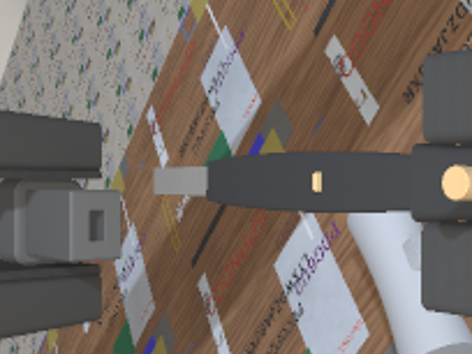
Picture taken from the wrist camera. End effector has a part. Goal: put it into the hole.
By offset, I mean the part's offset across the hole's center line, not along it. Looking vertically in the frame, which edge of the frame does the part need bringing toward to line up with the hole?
The bottom edge

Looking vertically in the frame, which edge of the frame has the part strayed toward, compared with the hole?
The top edge

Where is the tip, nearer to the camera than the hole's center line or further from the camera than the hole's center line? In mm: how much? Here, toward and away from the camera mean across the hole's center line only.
7.9 mm further

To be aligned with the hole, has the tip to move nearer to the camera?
yes

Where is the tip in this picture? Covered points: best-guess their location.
(159, 180)

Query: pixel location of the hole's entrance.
(97, 225)

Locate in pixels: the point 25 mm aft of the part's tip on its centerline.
(263, 181)

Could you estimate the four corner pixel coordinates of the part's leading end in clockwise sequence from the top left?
(153, 167), (164, 167), (164, 194), (153, 194)

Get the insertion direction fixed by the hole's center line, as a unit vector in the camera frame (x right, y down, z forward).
[-0.68, -0.01, 0.73]

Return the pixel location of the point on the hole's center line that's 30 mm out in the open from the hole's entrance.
(217, 236)

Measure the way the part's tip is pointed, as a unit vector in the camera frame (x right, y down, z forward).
[-0.68, -0.01, 0.73]

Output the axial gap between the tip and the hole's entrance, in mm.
3.0

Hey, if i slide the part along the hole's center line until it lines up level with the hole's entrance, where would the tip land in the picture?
(148, 180)

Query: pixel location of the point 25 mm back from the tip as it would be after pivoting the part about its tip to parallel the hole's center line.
(263, 181)

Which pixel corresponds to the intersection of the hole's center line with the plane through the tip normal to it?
(107, 226)
